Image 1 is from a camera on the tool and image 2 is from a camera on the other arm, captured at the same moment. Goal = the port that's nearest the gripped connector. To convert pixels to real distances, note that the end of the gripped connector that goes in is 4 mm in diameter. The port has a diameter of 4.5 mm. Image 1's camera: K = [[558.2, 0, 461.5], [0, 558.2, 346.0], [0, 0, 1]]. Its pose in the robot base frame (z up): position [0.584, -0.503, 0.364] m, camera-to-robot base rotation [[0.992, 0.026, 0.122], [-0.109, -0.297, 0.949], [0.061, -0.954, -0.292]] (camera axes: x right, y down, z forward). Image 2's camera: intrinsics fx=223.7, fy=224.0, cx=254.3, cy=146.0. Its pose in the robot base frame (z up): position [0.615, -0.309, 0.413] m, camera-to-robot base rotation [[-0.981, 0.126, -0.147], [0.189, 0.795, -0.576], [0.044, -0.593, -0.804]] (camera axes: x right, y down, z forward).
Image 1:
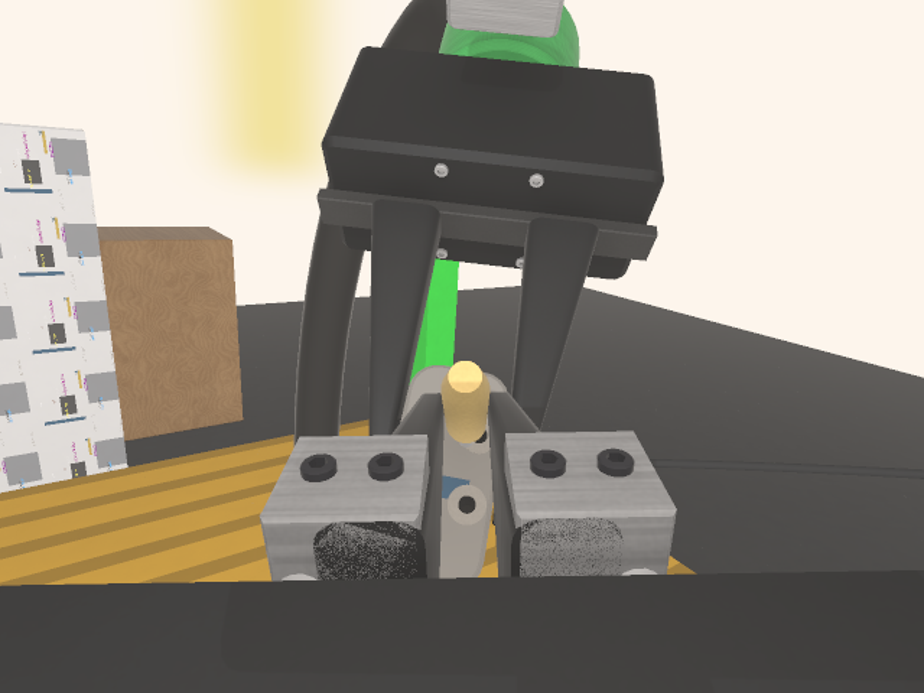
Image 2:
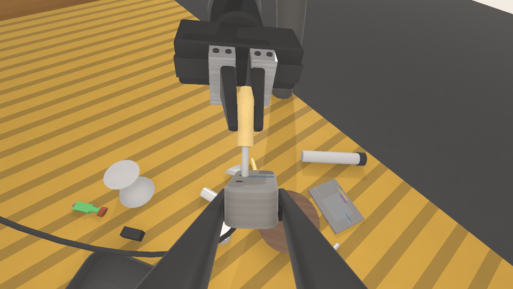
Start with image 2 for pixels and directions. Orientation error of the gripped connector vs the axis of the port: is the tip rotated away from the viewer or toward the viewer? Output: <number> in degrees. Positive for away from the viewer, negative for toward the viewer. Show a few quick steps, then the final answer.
If it were straight, the gripped connector would be seen about 78° from end-on
It's seen about 80° from end-on
Its rear end leans 80 - 78 = 2° away from the viewer, so its tip points toward the viewer
Final answer: -2
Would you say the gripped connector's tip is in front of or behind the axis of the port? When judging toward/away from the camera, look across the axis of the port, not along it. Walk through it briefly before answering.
Image 2: tip at (244, 176), port at (239, 181)
Image 1: tip at (466, 440), port at (479, 435)
Let g be the gap along the axis, d the offset away from image 2's camera, and s the offset to the right in image 2
s ≈ 3.3 mm
In image 2 it looks 2.6 mm out along the axis: 0.98 g + 0.22 d = 2.6
In image 1 it looks -1.7 mm out along the axis: 0.25 g - 0.97 d - 0.04 s = -1.7
Solving: g = 2.2 mm, d = 2.2 mm
Final answer: Behind
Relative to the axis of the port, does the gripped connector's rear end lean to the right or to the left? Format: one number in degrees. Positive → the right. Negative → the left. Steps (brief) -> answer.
Tip at (244, 176)
50 mm back along its center line: (246, 89)
If it were straight, that would be at (245, 89)
The difference has a component of 0.7 px to the right
At about 1.76 px/mm, that's 0.7 / 1.76 = 0.4 mm
Its rear end leans asin(0.4 / 50) = 0° that way
Final answer: 0
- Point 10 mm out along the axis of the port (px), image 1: (480, 425)
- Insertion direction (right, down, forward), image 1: [0.00, 0.40, 0.92]
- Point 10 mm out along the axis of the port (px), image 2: (239, 164)
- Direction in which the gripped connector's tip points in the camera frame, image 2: [-0.01, 1.00, 0.04]
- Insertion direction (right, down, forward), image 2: [-0.01, 1.00, 0.07]
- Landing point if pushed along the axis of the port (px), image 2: (244, 180)
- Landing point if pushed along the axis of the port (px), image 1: (466, 442)
